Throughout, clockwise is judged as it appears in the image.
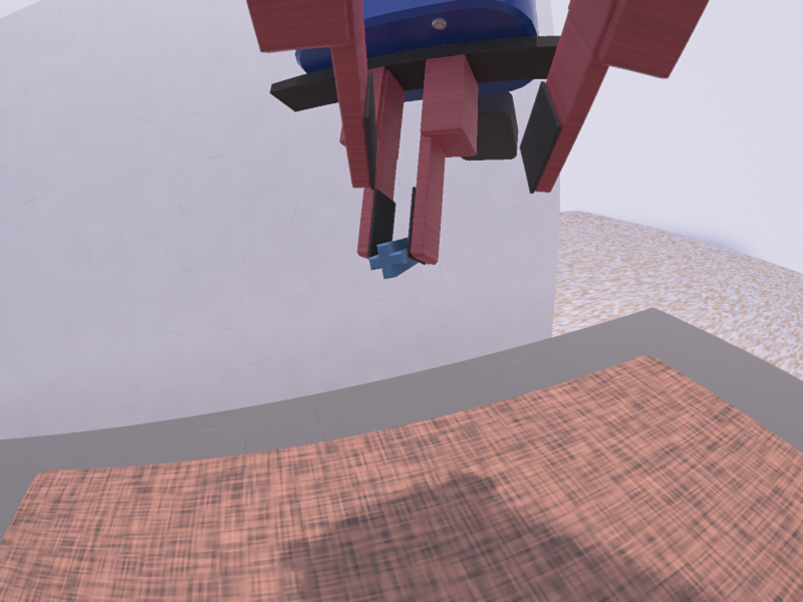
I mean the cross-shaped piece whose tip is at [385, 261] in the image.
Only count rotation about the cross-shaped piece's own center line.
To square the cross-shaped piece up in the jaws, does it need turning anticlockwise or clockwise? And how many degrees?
Clockwise, 10°

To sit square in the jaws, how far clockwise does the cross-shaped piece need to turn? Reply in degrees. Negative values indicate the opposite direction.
10
